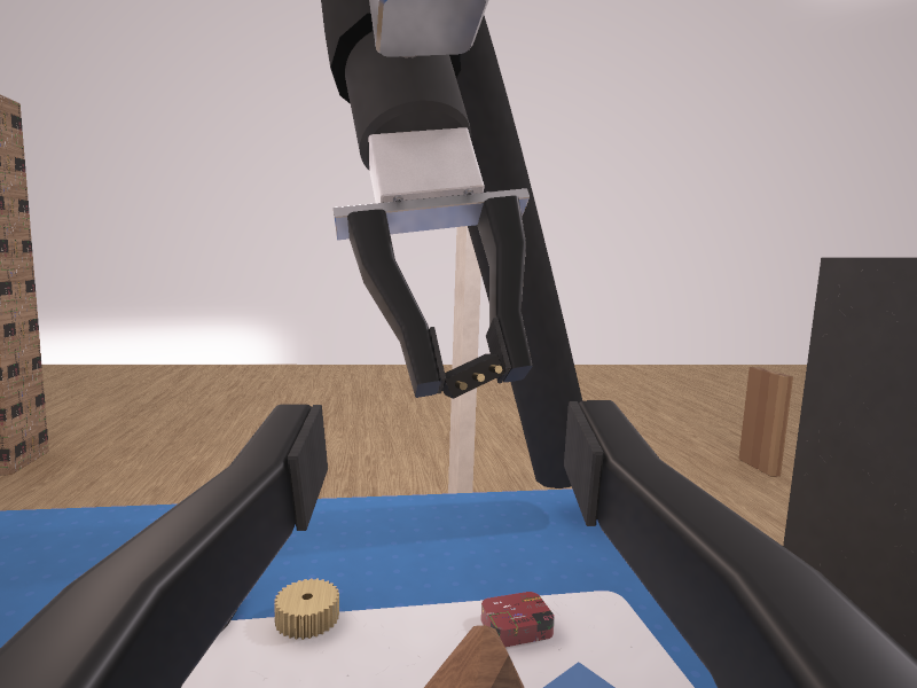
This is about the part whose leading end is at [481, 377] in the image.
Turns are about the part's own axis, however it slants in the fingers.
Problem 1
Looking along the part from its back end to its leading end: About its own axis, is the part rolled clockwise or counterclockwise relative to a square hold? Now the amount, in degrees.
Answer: 16 degrees clockwise

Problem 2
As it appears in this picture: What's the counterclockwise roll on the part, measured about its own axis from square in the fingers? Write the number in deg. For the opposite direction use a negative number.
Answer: 16

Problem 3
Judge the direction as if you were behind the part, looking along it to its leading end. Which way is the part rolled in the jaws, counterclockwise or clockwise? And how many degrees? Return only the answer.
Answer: 16 degrees clockwise

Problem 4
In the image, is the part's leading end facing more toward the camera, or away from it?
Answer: toward
